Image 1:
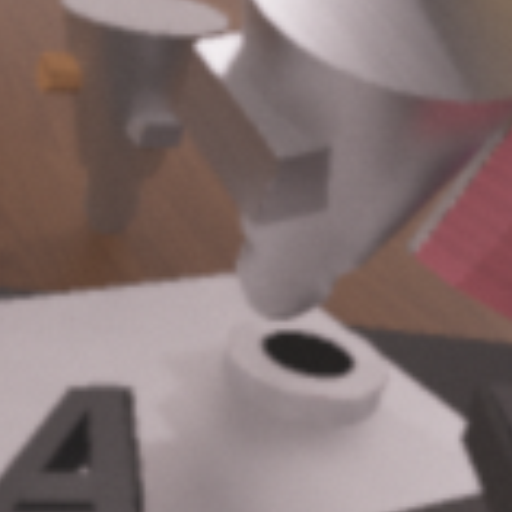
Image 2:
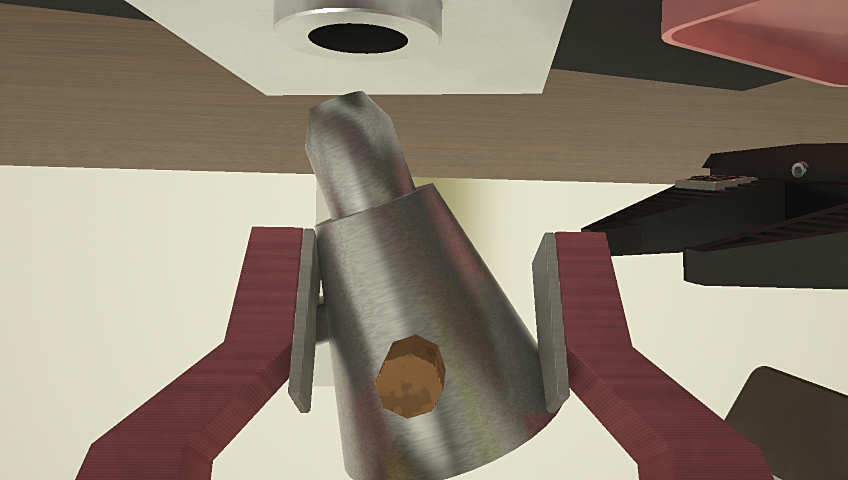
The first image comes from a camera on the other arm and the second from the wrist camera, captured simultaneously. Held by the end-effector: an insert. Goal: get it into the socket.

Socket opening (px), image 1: [307, 353]
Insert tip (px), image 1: [273, 298]
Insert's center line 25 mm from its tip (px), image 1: [320, 192]
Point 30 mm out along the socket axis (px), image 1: [355, 190]
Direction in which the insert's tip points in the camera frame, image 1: [-0.12, 0.60, 0.79]
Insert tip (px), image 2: [336, 100]
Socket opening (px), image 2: [358, 39]
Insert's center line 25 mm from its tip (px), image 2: [385, 236]
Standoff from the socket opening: 8.7 mm
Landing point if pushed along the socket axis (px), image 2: [336, 50]
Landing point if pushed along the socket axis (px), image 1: [261, 343]
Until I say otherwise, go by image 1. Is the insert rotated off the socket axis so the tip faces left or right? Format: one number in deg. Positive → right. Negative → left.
-6.6
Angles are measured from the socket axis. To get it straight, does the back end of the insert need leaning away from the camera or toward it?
Away from the camera
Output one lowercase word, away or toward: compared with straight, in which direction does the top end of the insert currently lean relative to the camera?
toward
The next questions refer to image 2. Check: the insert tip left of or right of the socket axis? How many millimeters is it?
3.5 mm left
